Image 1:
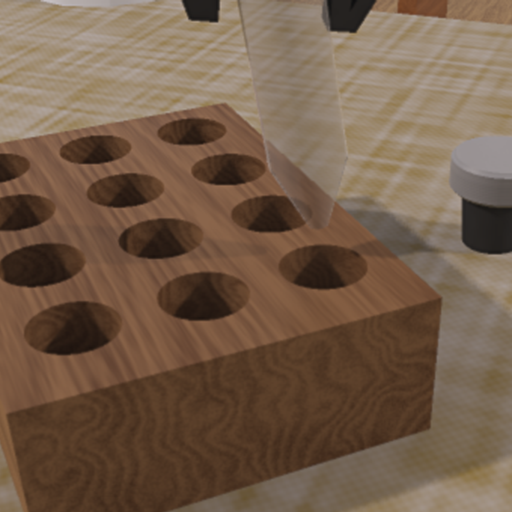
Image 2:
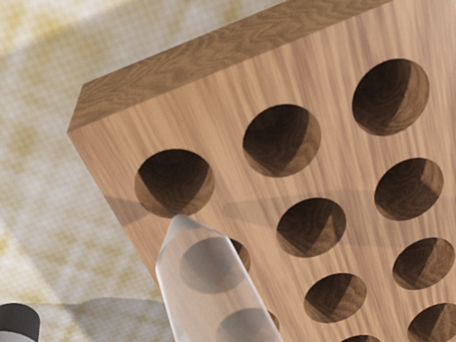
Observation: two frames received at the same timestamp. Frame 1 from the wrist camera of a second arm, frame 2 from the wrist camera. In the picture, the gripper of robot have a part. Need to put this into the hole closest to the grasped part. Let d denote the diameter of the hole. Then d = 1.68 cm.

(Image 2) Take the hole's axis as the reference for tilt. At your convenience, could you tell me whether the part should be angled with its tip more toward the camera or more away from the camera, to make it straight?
Away

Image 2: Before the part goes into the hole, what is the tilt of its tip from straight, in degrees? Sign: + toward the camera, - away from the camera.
+2°

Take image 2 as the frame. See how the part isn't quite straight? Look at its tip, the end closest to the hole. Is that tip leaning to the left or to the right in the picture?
Left

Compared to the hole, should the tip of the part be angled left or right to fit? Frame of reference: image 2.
Right.

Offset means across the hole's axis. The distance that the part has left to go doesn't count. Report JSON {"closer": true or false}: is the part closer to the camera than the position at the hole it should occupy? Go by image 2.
{"closer": false}

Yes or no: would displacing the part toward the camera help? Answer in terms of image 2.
Yes

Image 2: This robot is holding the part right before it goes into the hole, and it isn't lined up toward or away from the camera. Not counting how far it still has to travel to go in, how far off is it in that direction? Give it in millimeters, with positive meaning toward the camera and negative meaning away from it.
-5.3 mm
